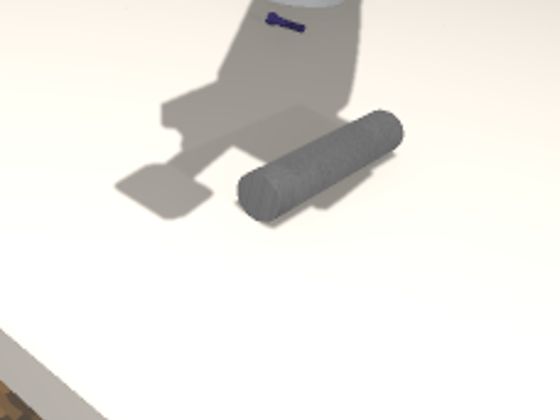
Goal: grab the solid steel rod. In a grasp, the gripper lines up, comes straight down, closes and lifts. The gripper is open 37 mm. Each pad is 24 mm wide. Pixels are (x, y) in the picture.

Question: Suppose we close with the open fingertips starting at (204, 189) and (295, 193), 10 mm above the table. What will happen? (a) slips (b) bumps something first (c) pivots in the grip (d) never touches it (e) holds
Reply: b
